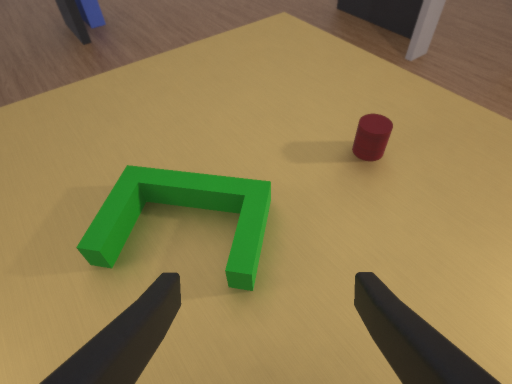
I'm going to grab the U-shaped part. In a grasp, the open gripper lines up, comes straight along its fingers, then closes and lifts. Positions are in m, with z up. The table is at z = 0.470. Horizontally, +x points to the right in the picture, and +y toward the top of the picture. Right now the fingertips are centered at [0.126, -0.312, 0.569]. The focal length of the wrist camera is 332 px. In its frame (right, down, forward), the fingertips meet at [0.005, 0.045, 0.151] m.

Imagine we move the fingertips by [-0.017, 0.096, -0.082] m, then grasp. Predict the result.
It's held firmly, and lifts cleanly.

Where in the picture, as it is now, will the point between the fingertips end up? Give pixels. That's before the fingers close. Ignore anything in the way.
[243, 223]

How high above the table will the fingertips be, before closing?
0.017 m

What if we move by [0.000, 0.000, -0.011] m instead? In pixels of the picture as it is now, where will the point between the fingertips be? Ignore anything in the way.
[266, 300]

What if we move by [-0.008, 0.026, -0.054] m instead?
[254, 287]

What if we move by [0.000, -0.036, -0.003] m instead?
[268, 382]
